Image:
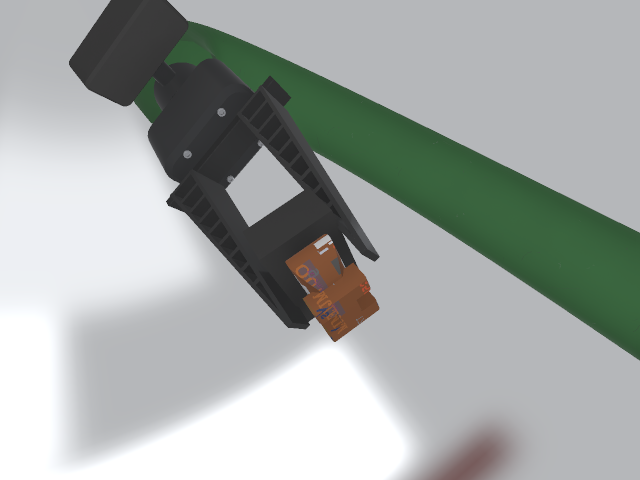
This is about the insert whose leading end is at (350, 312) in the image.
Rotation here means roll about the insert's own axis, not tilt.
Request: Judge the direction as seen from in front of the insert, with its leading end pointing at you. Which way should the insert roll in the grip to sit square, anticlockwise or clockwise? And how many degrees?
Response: Anticlockwise, 20°

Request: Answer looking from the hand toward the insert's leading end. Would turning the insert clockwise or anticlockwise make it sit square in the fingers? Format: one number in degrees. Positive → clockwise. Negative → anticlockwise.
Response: 20

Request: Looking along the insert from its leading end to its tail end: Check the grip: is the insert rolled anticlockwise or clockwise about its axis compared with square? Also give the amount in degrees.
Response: Clockwise, 20°
